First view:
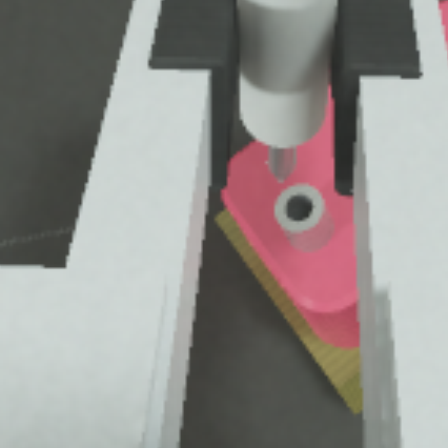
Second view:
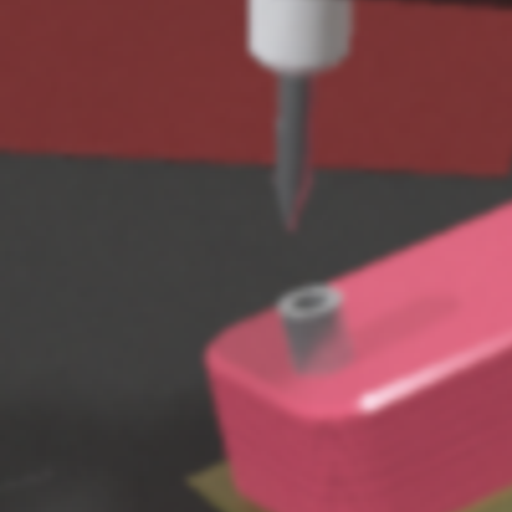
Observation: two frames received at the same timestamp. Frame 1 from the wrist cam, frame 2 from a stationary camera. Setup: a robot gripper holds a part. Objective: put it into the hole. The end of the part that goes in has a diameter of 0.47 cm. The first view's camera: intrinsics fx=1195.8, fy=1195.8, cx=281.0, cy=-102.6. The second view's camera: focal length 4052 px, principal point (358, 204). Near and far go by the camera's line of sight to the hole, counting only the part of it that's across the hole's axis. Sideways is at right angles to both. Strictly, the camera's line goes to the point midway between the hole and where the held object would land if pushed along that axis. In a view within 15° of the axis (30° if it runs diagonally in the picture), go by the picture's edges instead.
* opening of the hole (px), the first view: (299, 207)
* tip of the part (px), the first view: (280, 181)
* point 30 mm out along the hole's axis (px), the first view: (257, 130)
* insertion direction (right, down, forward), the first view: [0.23, 0.60, 0.76]
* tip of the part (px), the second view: (289, 229)
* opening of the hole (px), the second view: (310, 301)
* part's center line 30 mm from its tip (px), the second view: (300, 25)
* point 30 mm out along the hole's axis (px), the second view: (267, 101)
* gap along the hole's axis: 11.1 mm
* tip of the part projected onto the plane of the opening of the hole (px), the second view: (305, 302)
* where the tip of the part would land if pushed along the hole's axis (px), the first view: (295, 207)

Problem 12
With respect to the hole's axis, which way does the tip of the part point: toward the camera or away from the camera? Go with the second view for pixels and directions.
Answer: away

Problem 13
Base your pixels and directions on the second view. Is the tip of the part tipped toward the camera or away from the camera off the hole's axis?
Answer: away

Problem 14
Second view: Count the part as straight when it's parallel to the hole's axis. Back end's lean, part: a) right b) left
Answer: a

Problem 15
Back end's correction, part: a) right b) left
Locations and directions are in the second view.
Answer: b

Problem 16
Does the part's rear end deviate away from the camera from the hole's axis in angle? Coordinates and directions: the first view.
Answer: no

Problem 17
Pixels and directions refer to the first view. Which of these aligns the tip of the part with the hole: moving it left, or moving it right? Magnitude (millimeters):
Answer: right, 0.6 mm
